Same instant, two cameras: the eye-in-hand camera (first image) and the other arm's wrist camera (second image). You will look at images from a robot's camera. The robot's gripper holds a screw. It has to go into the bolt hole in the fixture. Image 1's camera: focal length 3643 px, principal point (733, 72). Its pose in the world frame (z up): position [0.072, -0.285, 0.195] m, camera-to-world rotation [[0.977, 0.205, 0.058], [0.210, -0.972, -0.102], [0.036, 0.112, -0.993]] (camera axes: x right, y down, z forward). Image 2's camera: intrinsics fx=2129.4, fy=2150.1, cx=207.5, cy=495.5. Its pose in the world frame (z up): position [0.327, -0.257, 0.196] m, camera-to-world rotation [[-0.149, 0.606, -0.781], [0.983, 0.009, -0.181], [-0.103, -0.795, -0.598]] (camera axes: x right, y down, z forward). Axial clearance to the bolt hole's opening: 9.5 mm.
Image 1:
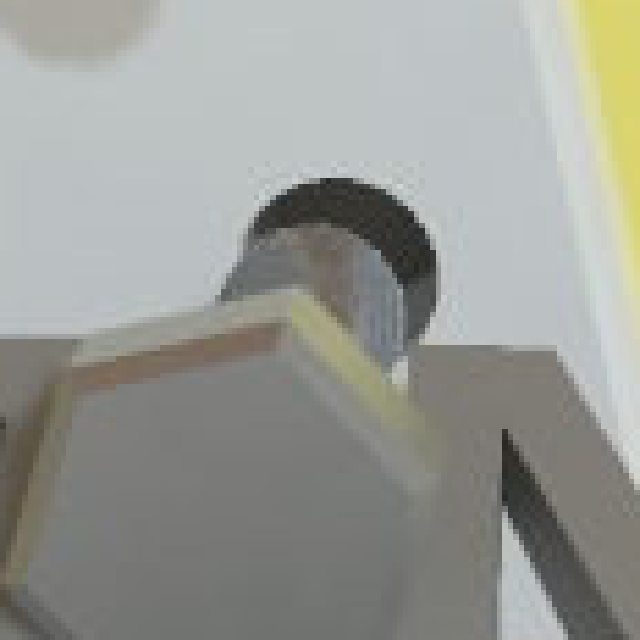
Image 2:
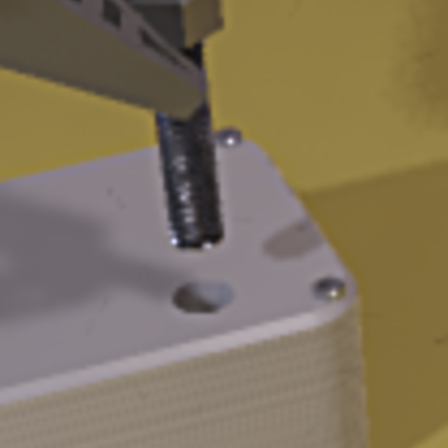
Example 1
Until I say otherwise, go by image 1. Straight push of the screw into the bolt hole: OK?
Yes. It's lined up and straight, so slide it straight in.
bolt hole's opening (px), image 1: (336, 280)
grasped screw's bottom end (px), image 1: (313, 314)
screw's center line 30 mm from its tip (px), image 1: (247, 472)
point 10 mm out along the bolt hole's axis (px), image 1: (318, 320)
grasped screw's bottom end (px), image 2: (197, 239)
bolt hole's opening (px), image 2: (203, 296)
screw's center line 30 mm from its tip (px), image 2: (174, 45)
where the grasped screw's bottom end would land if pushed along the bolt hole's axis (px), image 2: (204, 295)
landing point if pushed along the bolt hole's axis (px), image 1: (330, 277)

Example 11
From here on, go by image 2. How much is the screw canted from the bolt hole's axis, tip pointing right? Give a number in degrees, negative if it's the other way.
0.0
